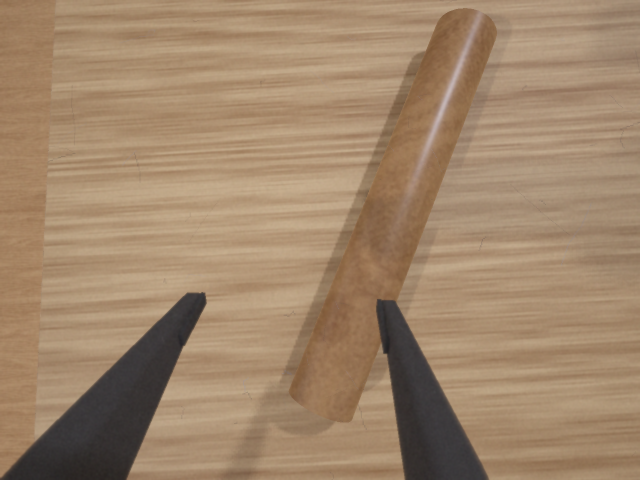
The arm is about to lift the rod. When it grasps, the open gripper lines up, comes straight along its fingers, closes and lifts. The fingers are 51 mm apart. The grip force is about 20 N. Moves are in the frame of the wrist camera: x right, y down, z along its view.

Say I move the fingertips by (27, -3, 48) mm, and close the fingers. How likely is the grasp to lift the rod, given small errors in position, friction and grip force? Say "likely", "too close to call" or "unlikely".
unlikely

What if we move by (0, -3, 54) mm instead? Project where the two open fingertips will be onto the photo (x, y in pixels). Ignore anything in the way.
(244, 270) and (357, 274)

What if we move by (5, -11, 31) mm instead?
(246, 254) and (377, 259)
